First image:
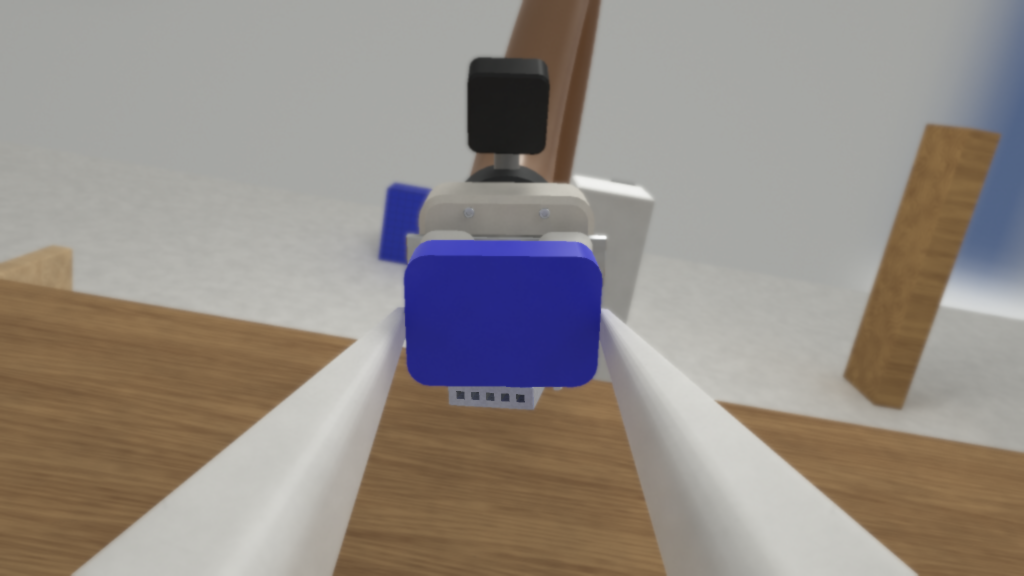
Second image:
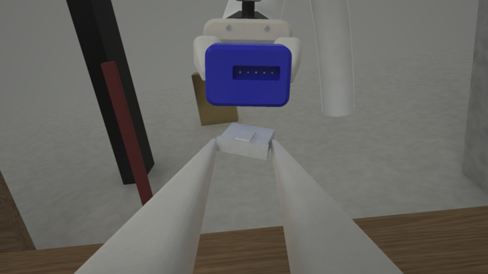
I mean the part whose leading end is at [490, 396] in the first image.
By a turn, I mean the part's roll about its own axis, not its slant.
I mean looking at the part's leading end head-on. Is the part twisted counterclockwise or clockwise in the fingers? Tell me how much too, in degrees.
Counterclockwise, 4°
